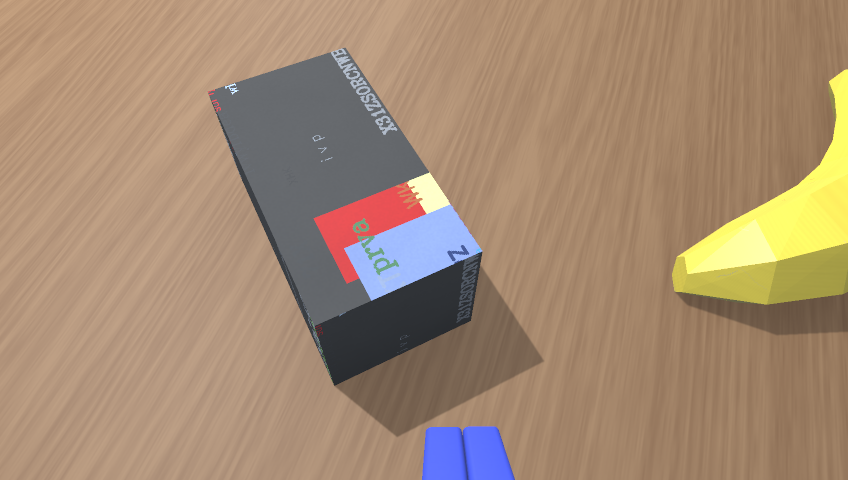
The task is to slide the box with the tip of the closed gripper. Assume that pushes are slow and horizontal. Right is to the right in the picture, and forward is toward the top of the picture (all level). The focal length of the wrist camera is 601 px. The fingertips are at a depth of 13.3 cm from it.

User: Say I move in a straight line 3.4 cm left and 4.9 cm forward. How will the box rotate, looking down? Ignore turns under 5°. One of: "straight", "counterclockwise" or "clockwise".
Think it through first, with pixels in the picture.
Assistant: The push goes from (461, 462) to (327, 270).
In the picture, it goes mostly up.
The center of mass is at (340, 207). Projected to the push's height, it's at (337, 193).
The push's line passes left of the center of mass.
Pushing up, left of the center of mass, turns it clockwise.
Answer: clockwise
